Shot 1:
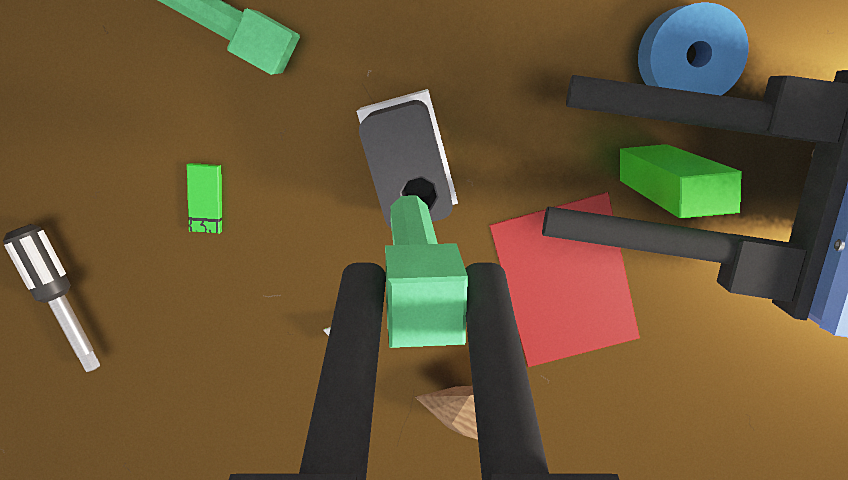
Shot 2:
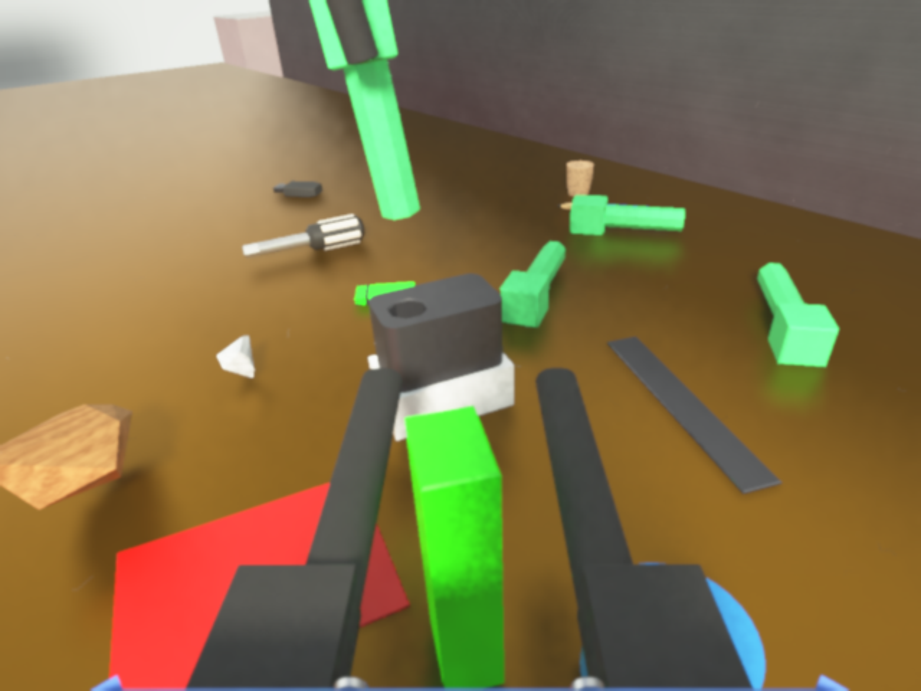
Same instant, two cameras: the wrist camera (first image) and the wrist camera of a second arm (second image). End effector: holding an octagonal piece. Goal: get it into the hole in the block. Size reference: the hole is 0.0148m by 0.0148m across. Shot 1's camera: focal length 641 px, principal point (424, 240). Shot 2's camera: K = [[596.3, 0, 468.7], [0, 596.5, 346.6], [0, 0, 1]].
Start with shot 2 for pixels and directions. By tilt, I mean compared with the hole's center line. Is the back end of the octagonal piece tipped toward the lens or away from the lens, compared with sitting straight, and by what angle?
Toward the lens, 5°
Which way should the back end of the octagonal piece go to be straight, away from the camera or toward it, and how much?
Away from the camera, 5 degrees.
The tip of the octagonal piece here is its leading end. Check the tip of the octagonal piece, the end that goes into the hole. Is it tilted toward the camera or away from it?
Away from it
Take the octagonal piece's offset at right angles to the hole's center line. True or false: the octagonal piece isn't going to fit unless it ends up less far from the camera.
True
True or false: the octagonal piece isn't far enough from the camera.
False
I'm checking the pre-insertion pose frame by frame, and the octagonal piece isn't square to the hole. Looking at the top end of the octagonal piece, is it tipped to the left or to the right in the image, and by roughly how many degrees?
To the left, about 7°
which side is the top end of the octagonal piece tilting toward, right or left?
left
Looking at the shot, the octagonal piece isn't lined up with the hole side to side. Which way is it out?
Right
